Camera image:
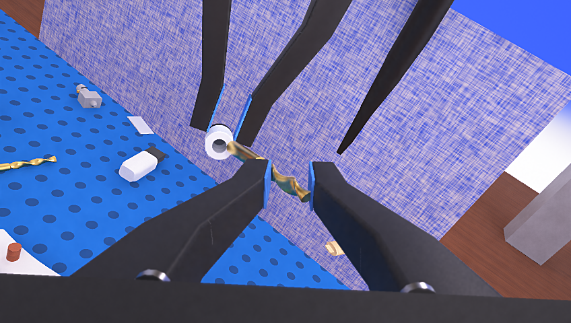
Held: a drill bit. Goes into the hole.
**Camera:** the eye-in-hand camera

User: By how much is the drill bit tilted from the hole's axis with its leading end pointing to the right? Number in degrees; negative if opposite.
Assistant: -19

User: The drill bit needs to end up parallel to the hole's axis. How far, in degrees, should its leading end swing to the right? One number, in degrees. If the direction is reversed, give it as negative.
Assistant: 19

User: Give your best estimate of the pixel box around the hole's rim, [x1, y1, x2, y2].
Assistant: [212, 139, 226, 153]

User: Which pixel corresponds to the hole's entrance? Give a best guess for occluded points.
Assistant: (219, 146)

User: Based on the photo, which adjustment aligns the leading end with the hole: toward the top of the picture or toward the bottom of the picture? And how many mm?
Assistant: 0 mm

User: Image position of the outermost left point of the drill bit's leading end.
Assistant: (227, 147)

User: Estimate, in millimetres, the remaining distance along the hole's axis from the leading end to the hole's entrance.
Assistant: Can't tell exactly from nearly end-on: roughly 0 to 8 mm. A look from the side would settle it.

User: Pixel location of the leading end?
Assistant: (232, 147)

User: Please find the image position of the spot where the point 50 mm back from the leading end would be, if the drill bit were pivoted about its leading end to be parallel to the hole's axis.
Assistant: (237, 179)

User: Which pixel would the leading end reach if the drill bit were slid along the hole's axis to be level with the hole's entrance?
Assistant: (232, 146)

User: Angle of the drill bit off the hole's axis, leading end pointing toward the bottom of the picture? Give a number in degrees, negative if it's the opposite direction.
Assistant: -2

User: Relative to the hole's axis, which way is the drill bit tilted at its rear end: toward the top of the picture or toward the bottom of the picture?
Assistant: Down
